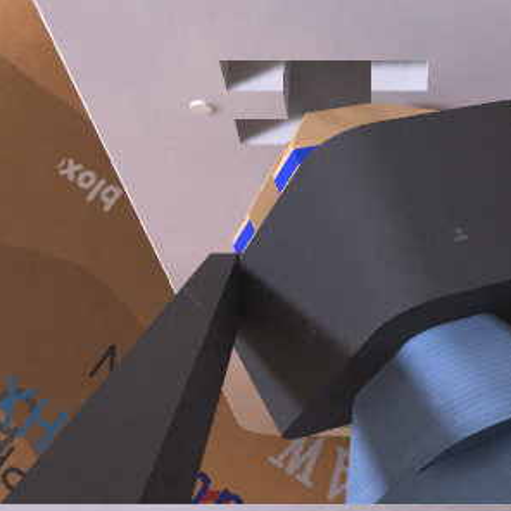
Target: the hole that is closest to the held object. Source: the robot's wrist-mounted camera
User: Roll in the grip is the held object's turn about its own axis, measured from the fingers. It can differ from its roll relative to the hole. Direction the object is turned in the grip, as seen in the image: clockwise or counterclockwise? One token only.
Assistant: clockwise

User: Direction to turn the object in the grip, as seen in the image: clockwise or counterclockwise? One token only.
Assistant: counterclockwise

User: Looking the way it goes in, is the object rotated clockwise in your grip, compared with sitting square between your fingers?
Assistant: Yes

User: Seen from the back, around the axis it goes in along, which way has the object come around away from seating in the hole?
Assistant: Clockwise

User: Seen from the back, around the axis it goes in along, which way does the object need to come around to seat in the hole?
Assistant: Counterclockwise

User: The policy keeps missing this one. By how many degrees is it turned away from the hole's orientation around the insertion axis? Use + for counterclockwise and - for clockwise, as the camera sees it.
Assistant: -23.5°

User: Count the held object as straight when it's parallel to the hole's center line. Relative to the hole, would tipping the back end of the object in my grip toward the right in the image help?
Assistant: No

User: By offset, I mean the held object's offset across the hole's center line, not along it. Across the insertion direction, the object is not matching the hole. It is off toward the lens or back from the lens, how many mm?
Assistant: Toward the lens, 2.5 mm.
